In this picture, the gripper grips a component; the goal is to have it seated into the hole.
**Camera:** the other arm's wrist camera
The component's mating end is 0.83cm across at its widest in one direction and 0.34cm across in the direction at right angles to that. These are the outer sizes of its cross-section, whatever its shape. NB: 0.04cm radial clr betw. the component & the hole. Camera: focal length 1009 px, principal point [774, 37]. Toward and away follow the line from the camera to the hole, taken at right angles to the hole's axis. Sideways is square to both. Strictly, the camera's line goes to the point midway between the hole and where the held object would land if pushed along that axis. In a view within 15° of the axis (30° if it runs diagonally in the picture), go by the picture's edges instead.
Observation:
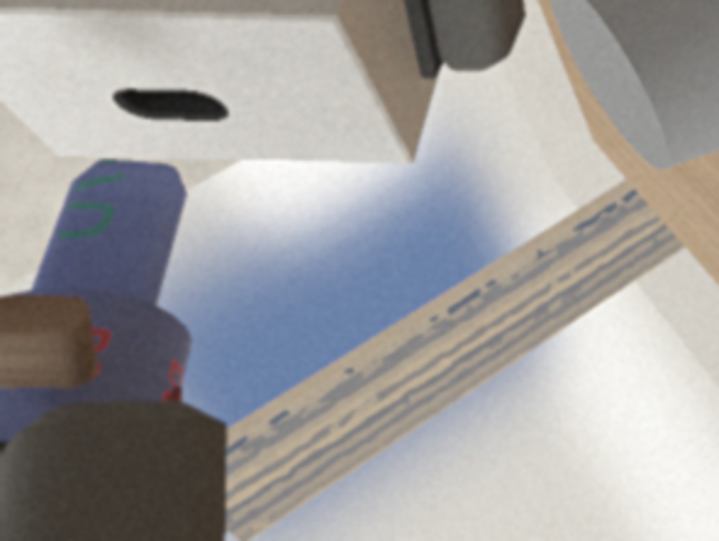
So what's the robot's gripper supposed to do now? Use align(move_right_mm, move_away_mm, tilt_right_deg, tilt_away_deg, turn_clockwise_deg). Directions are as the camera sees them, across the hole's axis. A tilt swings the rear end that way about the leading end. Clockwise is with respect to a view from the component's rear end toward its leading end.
align(0.2, 2.7, -6, 11, -21)
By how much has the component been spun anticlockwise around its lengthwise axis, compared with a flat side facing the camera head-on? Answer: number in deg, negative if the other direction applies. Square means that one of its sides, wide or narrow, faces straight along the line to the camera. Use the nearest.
+11
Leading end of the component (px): [136, 169]
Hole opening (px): [171, 105]
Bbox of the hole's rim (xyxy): [118, 91, 223, 118]
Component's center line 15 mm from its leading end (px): [83, 333]
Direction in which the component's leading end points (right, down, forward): [-0.17, -0.71, 0.68]
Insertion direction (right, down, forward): [0.02, -0.78, 0.62]
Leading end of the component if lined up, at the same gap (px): [133, 183]
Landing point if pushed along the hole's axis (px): [174, 90]
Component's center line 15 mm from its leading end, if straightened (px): [52, 344]
